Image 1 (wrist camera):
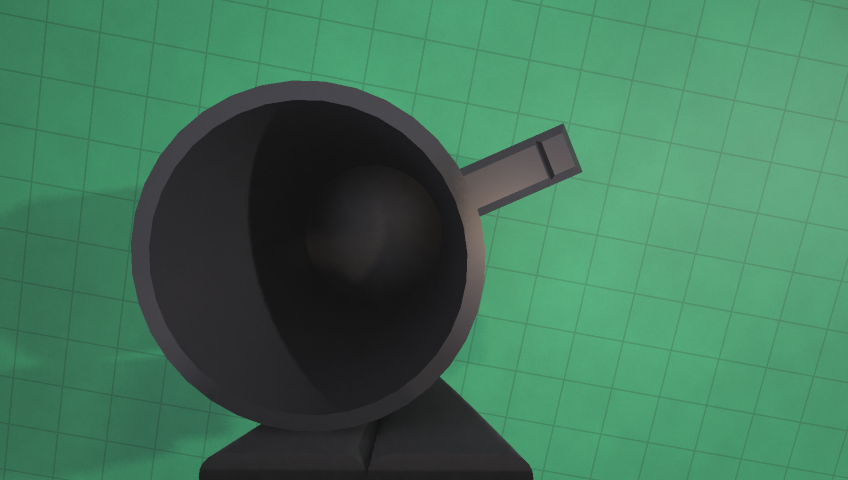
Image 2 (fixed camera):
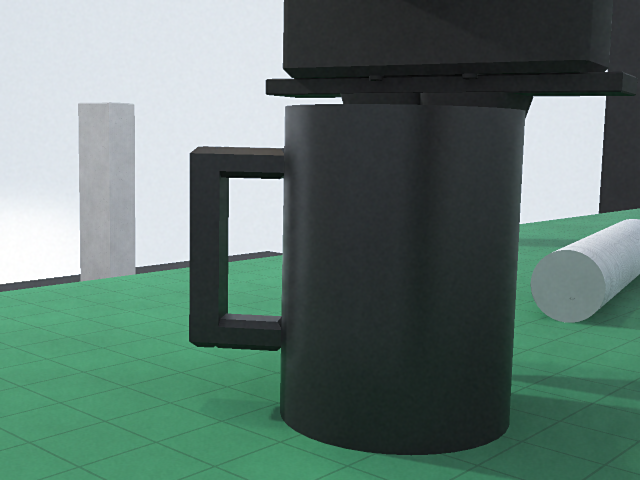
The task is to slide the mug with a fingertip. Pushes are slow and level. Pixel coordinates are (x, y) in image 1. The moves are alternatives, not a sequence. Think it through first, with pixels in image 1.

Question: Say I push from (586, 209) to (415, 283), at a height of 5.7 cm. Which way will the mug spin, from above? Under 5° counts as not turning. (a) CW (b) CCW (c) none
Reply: Center of mass: (375, 233)
Looking along the push, its line passes 1.8 cm left of the center of mass.
Pushing on the left turns it clockwise.
Answer: a

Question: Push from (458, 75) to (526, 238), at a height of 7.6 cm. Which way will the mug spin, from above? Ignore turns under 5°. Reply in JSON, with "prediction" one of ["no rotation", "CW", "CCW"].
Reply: Center of mass: (375, 233)
Looking along the push, its line passes 3.8 cm left of the center of mass.
Pushing on the left turns it clockwise.
Answer: {"prediction": "CW"}
